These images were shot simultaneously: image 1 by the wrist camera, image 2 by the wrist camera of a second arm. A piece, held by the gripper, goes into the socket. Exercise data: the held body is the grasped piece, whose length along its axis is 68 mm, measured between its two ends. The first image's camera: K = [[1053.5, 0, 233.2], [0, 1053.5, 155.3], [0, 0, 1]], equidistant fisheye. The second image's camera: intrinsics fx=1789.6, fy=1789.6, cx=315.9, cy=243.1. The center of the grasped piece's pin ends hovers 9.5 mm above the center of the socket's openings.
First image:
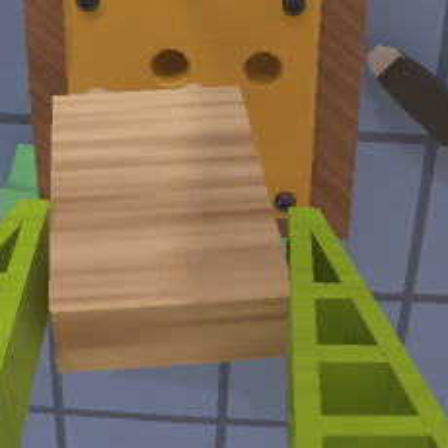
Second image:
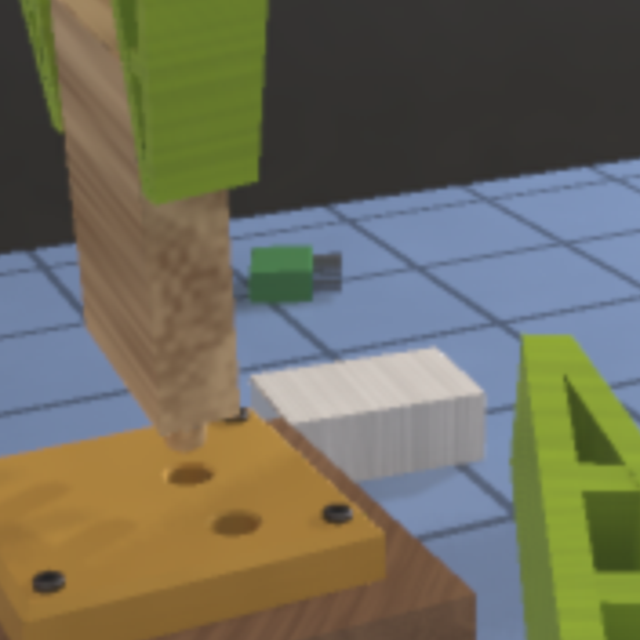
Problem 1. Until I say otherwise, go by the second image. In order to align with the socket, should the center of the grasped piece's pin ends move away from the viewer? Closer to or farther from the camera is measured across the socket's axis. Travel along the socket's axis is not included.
no

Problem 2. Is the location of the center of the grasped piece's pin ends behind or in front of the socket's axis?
behind

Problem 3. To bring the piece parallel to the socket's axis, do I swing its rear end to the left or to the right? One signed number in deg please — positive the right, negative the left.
1

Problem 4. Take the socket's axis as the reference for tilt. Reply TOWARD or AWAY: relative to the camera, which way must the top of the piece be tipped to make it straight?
AWAY

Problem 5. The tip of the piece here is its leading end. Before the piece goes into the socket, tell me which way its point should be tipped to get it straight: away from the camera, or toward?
Toward

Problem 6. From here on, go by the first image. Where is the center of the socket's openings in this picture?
(216, 69)

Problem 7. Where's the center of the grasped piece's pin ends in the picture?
(144, 98)

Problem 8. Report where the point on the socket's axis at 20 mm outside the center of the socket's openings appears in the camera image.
(212, 112)

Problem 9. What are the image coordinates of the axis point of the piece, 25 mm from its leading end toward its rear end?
(153, 168)

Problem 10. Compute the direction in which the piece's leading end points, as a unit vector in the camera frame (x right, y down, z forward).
[-0.13, -0.55, 0.82]

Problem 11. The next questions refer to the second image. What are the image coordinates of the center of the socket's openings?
(210, 497)

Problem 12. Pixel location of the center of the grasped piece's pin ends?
(163, 412)

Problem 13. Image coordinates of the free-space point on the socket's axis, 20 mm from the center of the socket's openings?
(205, 380)

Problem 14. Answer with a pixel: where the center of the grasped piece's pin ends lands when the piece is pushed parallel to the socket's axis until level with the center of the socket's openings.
(166, 465)

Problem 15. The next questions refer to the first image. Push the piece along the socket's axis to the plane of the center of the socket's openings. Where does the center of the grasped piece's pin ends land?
(149, 78)

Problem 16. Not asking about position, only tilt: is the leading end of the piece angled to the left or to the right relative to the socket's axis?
left

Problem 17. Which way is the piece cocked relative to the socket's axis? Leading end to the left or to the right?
left
